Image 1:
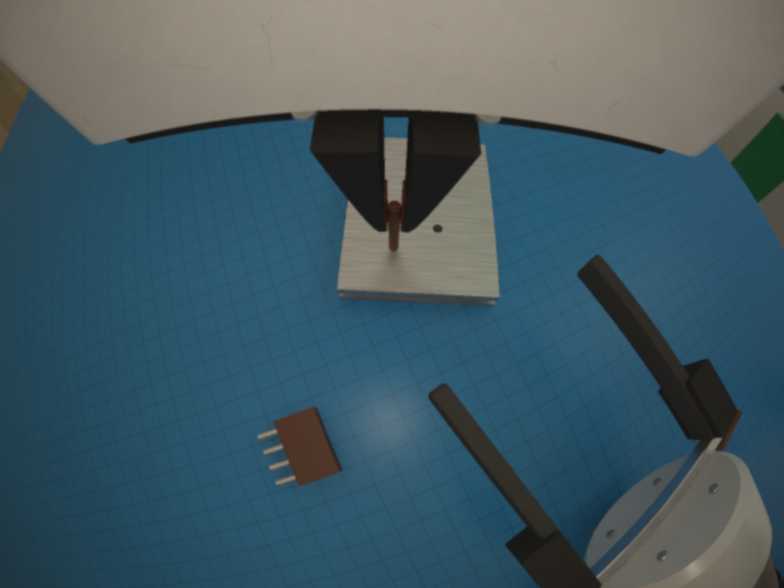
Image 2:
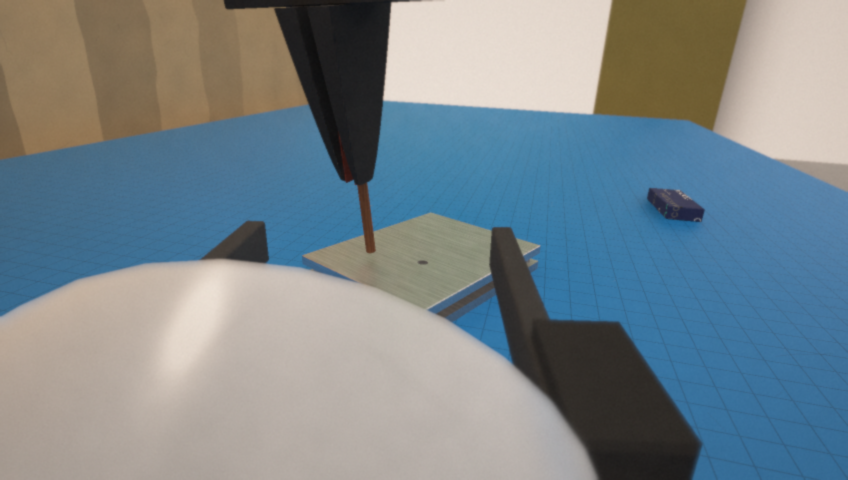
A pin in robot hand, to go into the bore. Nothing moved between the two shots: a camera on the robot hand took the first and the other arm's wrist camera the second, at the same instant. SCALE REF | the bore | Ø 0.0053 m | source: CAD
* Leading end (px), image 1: (393, 246)
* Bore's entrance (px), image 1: (437, 228)
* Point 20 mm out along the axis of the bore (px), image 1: (442, 207)
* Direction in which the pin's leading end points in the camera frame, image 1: [0.00, 0.20, 0.98]
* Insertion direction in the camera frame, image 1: [-0.01, 0.35, 0.94]
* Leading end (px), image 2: (370, 250)
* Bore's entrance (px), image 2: (422, 262)
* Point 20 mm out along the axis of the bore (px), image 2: (424, 224)
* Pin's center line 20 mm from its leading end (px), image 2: (366, 215)
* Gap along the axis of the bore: 3.7 mm
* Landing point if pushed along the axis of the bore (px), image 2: (370, 257)
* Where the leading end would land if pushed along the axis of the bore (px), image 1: (393, 250)
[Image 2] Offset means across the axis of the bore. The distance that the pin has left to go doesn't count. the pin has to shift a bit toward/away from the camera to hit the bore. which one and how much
toward, 4.9 mm
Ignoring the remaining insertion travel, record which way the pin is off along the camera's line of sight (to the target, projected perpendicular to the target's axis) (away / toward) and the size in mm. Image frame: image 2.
Away, 4.9 mm
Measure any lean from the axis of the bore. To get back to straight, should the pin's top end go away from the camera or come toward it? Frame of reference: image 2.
Away
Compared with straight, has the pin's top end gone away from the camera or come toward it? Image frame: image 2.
Toward
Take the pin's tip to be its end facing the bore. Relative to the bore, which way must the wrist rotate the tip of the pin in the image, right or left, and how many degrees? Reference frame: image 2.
Left, 6 degrees
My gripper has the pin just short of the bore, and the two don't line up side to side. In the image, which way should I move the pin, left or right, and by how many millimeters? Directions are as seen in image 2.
Right, 26.0 mm
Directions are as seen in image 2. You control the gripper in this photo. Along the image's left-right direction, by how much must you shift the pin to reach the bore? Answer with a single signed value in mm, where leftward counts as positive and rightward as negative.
-26.0 mm
